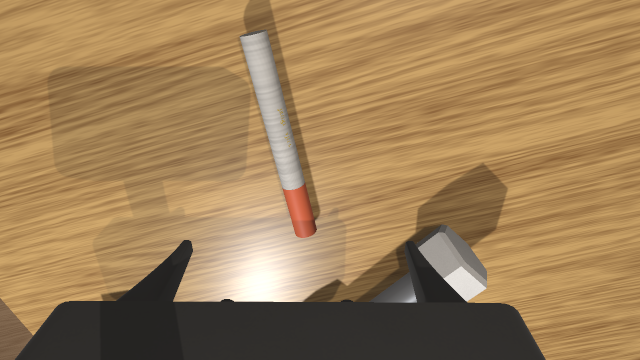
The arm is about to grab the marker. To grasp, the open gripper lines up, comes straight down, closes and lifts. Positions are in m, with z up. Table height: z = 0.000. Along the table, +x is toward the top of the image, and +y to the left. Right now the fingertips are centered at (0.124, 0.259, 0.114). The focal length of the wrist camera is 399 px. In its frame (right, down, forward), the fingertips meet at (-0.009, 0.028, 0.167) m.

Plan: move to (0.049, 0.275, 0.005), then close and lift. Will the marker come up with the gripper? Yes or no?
No

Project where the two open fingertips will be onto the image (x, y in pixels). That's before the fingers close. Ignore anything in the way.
(227, 236) and (346, 237)

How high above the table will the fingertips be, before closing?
0.005 m
